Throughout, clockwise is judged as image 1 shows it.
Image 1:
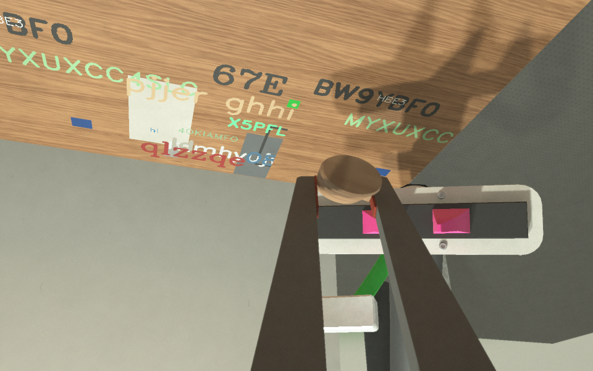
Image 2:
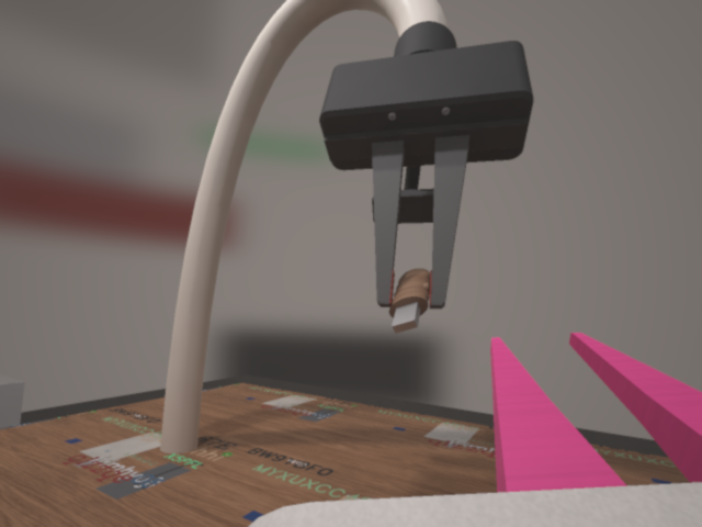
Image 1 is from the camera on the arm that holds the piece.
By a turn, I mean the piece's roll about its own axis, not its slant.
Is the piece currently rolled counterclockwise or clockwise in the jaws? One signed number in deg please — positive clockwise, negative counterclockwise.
+19.9
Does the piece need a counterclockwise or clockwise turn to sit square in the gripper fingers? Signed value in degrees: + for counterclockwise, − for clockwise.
+19.9
